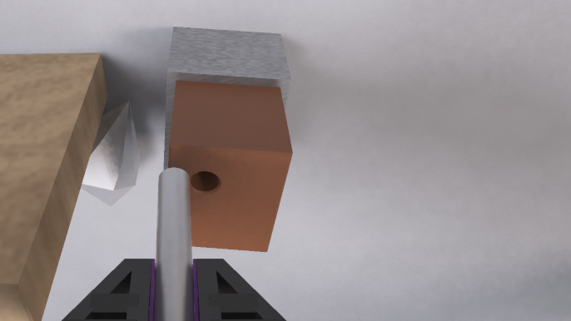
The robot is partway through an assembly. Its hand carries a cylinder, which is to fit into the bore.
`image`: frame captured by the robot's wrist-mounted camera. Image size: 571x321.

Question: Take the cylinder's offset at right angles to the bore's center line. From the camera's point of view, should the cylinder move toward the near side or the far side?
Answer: Toward the far side.
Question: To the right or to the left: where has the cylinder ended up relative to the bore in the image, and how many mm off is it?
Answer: To the left, 7.7 mm
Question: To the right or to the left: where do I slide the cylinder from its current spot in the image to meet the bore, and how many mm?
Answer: To the right, 7.7 mm
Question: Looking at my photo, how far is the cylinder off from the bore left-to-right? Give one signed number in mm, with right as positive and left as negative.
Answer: -7.7 mm
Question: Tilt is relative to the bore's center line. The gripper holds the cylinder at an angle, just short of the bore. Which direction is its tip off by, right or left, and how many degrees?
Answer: Left, 4 degrees
